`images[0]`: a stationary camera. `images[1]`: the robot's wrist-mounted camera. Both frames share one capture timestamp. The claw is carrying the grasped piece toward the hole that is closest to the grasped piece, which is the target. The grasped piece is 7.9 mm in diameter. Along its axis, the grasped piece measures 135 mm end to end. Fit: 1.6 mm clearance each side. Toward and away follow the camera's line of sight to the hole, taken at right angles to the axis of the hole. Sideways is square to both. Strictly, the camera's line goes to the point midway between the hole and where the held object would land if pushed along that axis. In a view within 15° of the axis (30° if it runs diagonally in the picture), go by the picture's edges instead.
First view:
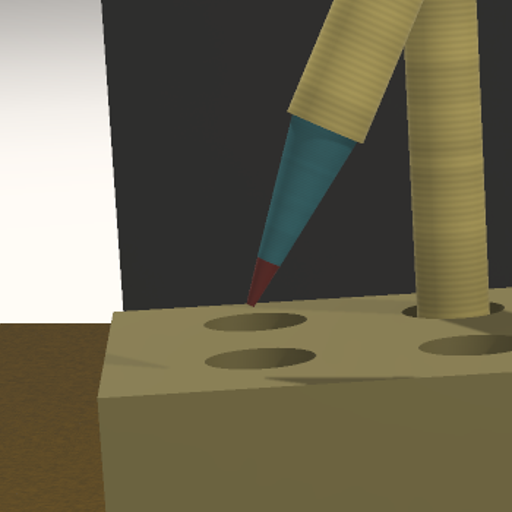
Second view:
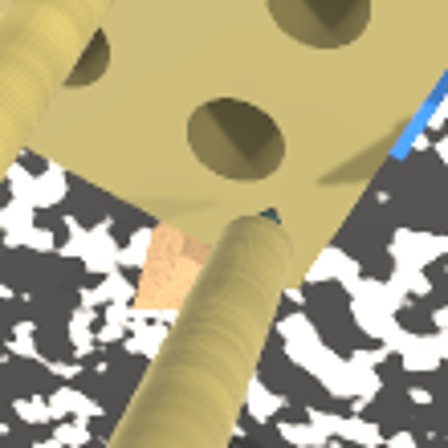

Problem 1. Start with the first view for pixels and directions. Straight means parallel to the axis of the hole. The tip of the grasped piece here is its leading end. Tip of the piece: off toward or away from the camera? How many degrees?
Toward, 4°
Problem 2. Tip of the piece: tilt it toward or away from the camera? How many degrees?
Away, 4°
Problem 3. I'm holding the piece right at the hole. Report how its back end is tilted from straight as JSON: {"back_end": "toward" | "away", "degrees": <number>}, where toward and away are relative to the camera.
{"back_end": "away", "degrees": 4}
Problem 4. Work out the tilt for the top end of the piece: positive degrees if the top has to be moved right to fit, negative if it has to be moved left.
-26°
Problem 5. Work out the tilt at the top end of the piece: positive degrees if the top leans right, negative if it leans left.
+26°
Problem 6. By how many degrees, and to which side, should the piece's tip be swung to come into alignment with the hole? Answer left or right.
26 degrees, right
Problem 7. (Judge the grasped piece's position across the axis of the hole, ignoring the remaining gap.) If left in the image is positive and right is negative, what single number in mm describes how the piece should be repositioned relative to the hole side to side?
-0.7 mm
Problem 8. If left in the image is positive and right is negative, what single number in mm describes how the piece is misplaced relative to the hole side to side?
+0.7 mm
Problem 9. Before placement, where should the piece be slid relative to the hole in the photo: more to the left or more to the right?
It should be slid more to the right.
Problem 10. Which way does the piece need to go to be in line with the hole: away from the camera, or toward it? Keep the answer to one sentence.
It needs to go away from the camera.
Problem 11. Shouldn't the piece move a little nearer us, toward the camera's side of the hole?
No
